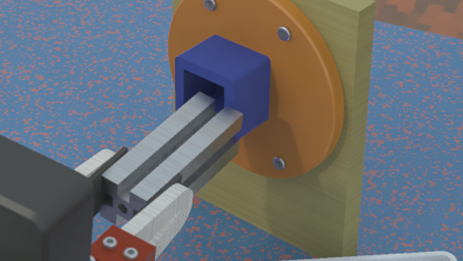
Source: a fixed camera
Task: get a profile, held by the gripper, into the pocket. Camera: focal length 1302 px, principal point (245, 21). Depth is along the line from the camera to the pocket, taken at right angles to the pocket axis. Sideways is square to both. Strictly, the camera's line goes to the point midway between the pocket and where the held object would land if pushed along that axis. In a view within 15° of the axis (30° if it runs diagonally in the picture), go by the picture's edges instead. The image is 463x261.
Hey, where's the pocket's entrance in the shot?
(203, 100)
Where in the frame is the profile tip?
(219, 122)
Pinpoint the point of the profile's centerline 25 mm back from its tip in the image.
(180, 157)
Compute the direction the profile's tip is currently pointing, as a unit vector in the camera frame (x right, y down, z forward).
[0.56, -0.46, 0.69]
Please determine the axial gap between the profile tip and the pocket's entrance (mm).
2
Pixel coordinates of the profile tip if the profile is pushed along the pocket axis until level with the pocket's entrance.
(221, 120)
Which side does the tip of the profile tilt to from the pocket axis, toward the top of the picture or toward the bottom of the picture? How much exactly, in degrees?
6 deg up
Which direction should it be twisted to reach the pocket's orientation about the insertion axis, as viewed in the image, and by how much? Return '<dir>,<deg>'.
counterclockwise,8
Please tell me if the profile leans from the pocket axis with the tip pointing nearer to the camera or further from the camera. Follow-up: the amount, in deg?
1 deg further
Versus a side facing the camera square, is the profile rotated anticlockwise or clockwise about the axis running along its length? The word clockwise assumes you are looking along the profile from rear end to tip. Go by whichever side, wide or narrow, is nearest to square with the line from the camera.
anticlockwise
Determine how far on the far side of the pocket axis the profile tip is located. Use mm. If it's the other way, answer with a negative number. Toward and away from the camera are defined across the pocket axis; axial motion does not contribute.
-2
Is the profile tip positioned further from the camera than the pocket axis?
no
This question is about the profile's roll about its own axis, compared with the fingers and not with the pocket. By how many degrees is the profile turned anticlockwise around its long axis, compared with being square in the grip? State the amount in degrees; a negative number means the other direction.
0
